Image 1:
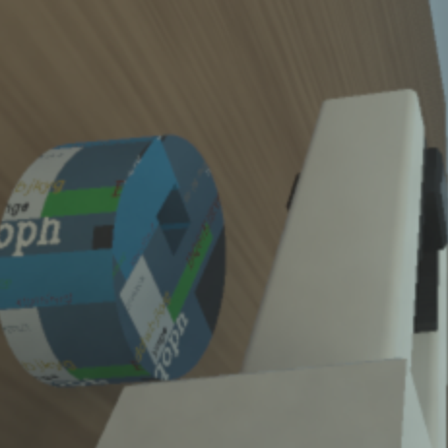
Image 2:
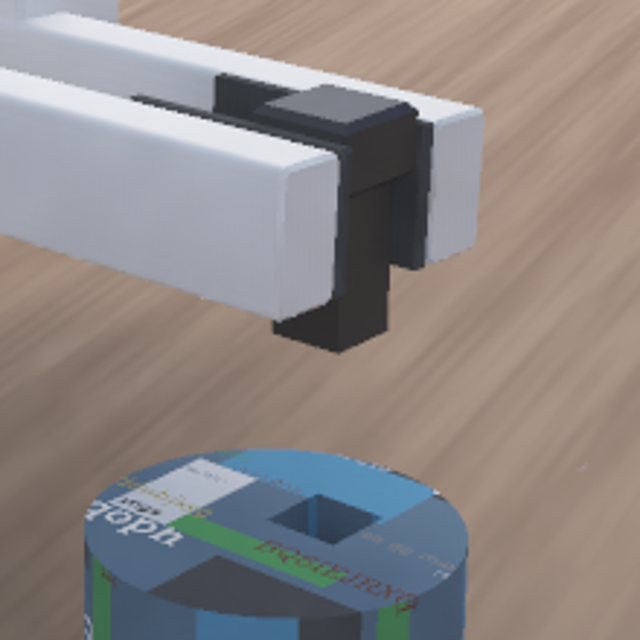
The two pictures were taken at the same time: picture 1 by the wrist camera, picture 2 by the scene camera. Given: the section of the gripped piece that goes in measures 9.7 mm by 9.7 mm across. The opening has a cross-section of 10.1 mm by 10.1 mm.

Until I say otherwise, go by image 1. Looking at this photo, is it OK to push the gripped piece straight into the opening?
Yes. It's lined up and straight, so guide it straight in.
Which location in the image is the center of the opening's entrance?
[174, 219]
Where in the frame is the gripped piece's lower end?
[297, 209]
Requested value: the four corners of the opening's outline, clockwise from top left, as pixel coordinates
[175, 182], [191, 222], [173, 257], [155, 216]
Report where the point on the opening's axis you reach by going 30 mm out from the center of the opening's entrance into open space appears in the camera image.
[328, 206]
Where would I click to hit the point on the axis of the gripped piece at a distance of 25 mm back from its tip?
[428, 198]
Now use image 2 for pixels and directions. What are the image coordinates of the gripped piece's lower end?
[329, 332]
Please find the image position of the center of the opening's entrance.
[325, 518]
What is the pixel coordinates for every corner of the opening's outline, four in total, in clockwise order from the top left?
[266, 519], [317, 493], [384, 517], [333, 545]
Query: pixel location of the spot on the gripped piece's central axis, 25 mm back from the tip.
[334, 129]
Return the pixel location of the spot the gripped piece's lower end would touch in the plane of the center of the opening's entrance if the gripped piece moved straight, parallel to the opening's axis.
[325, 518]
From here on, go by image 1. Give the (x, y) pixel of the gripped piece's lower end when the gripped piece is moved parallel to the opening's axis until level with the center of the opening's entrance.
[174, 219]
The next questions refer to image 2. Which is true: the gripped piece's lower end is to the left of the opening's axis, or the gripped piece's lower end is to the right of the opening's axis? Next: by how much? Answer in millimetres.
0.0 mm
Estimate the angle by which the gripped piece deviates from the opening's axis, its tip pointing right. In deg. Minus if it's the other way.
0.0
